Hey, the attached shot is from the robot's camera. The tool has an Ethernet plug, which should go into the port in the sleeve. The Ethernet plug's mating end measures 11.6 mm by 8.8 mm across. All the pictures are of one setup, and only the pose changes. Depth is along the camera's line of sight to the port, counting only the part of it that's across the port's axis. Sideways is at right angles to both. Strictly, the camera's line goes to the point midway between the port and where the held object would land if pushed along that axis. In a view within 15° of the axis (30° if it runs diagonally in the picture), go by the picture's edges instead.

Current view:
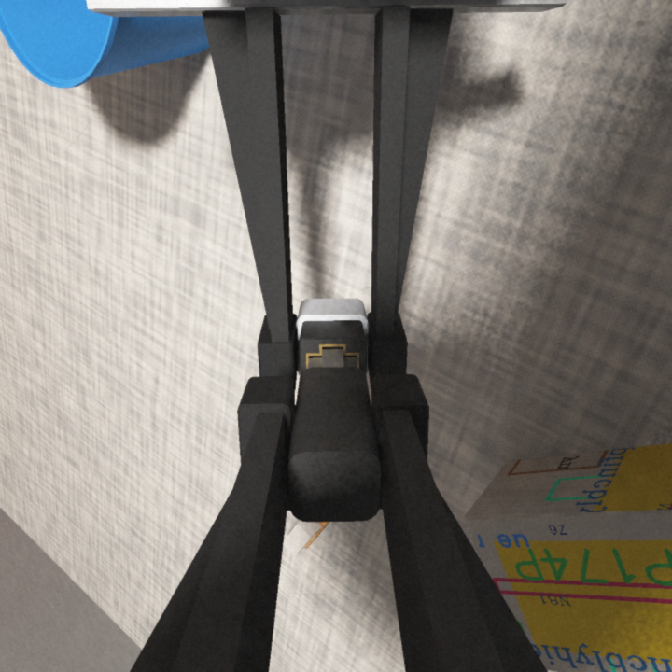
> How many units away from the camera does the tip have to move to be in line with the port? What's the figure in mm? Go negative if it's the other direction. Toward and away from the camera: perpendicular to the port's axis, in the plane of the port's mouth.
0
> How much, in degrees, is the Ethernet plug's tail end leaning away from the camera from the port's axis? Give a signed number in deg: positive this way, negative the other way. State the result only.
0
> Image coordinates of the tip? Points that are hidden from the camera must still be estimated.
(332, 370)
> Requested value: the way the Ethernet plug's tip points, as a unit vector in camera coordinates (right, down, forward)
[-0.01, -0.30, 0.95]

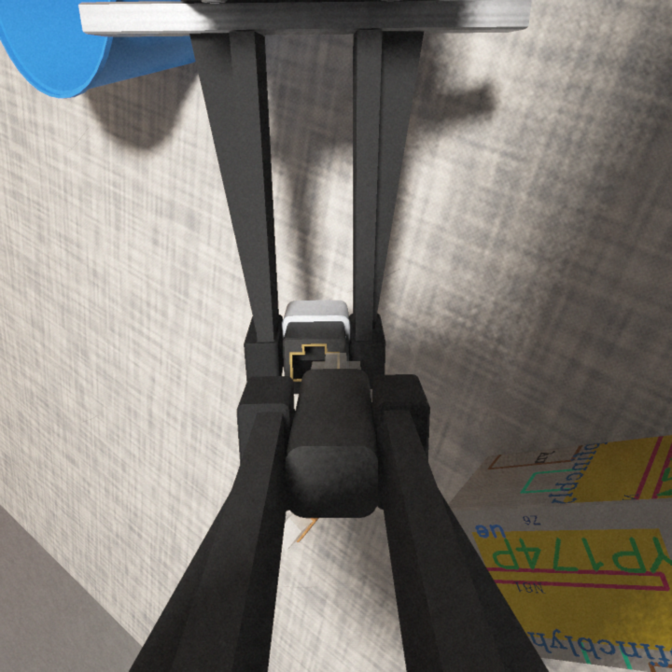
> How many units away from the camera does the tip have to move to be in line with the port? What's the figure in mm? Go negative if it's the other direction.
2
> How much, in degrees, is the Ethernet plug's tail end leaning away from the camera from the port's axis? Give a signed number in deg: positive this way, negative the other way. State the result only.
-2
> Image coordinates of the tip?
(336, 373)
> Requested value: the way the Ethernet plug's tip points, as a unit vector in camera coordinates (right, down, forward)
[0.01, -0.27, 0.96]

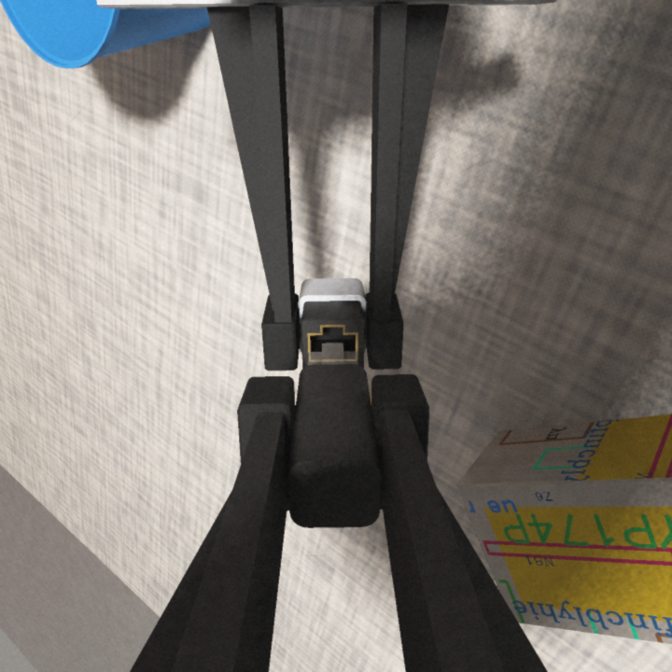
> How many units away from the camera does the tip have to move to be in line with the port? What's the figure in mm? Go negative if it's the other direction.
0
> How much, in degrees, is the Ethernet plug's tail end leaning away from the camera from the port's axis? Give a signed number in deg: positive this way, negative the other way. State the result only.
0
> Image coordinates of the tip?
(332, 363)
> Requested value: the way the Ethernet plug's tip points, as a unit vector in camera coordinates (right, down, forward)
[-0.01, -0.36, 0.93]

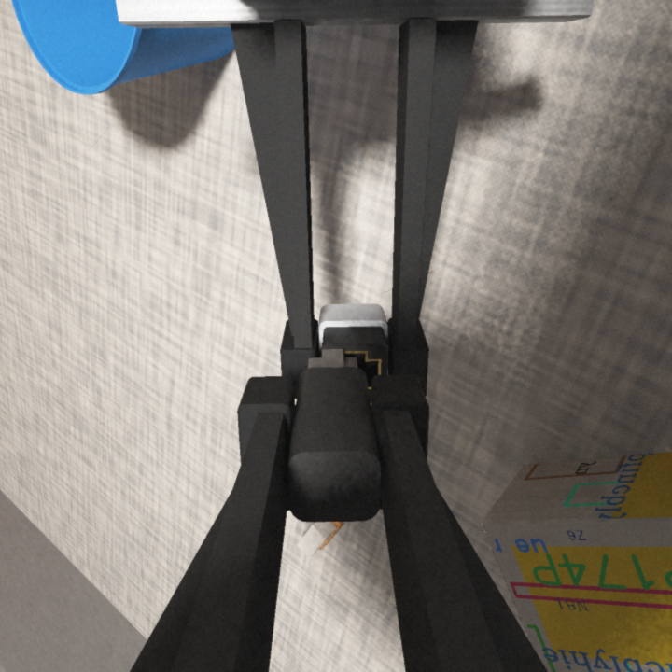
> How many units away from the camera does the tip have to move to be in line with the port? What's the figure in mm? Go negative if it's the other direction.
2
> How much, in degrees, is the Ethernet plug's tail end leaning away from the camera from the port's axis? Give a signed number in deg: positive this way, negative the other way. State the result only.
0
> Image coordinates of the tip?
(332, 370)
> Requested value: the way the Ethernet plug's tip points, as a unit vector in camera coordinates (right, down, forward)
[-0.01, -0.30, 0.95]

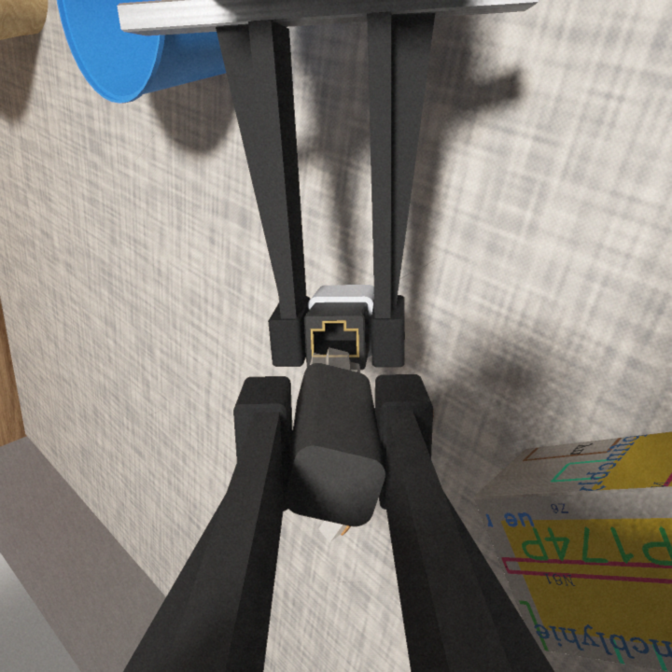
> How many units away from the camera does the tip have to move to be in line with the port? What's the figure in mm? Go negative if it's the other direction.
-1
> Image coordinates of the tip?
(332, 370)
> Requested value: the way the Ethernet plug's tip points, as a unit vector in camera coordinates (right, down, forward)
[-0.01, -0.30, 0.95]
